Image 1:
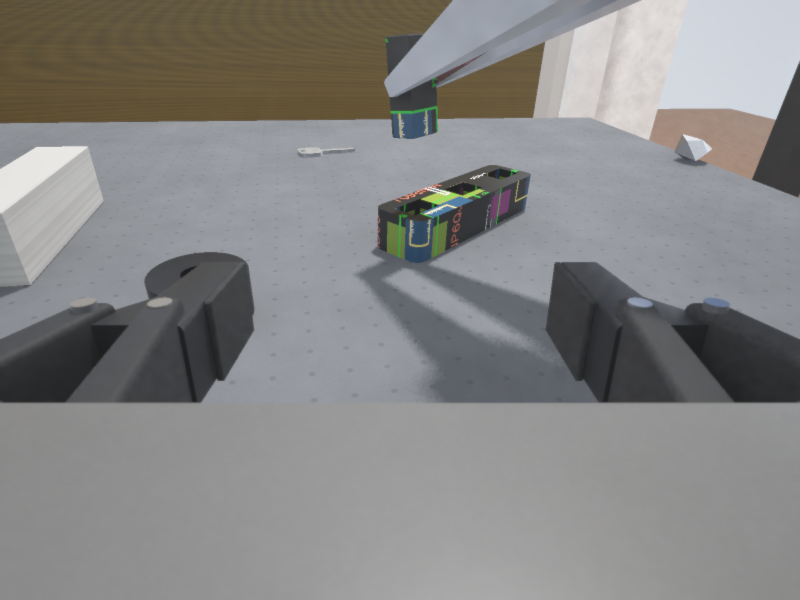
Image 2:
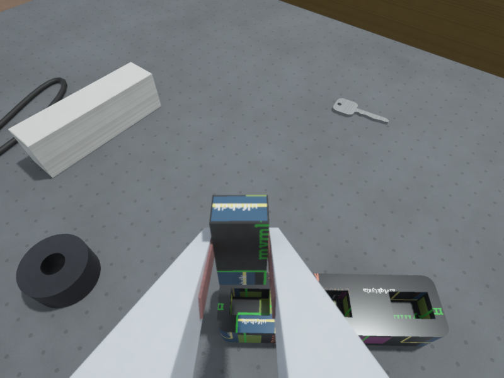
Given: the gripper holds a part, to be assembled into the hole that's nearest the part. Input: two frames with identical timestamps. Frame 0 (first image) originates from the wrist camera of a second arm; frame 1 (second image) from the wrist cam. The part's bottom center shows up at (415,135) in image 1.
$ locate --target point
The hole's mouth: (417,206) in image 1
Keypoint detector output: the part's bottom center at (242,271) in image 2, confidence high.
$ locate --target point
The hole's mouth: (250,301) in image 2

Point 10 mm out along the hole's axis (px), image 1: (418,188)
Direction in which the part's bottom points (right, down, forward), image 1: [0.07, 0.89, 0.45]
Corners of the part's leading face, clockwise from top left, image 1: (394,138), (417,132), (436,132), (413,139)

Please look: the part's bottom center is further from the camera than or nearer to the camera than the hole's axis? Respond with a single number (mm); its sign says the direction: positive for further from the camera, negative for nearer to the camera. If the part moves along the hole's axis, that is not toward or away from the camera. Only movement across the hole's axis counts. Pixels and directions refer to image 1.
-1

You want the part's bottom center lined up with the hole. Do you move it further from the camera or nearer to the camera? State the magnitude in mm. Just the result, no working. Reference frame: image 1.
1 mm further
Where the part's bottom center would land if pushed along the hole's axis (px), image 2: (244,299)
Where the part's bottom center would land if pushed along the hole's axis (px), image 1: (412,207)
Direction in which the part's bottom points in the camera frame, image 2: [0.00, 0.69, 0.72]

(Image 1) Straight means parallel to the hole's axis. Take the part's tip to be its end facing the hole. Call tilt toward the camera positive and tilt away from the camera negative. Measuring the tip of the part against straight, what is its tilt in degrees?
+4°
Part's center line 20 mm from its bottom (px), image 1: (413,90)
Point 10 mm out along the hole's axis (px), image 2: (249,295)
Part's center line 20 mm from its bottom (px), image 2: (241,245)
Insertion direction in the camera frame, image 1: [-0.03, 0.86, 0.51]

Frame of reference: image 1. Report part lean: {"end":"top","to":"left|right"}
{"end":"top","to":"left"}
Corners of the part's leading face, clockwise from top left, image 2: (222,260), (263,260), (264,284), (220,284)
